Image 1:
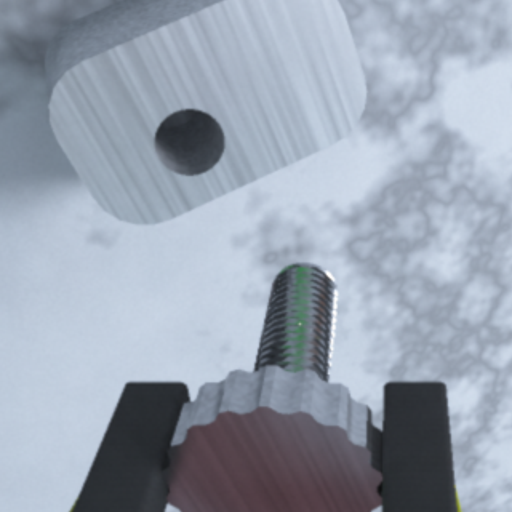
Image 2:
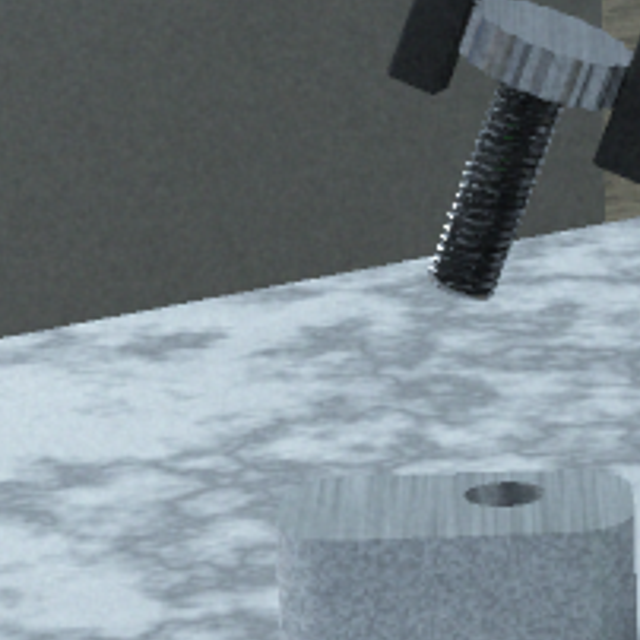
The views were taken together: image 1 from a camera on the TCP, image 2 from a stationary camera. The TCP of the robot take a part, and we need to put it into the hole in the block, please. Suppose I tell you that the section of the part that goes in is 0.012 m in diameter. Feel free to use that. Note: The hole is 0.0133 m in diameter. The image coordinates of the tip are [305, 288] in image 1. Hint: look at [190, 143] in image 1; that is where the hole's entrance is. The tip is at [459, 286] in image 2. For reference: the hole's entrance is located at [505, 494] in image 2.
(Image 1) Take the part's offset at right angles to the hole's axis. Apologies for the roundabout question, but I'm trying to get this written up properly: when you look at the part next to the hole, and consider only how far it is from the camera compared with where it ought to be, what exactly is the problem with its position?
It's too far from the camera
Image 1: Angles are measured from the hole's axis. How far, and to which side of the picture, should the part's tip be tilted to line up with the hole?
20° to the left
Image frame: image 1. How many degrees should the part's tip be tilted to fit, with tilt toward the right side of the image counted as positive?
-20°
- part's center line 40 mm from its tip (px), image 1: [279, 448]
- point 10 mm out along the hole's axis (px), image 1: [199, 162]
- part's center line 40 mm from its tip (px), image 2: [539, 70]
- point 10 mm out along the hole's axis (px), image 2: [503, 435]
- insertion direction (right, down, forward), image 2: [0.00, 0.98, 0.19]
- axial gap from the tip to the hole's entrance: 30.0 mm
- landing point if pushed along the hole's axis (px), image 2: [463, 458]
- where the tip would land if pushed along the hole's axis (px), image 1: [264, 216]
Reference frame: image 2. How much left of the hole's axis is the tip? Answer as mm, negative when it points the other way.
6.7
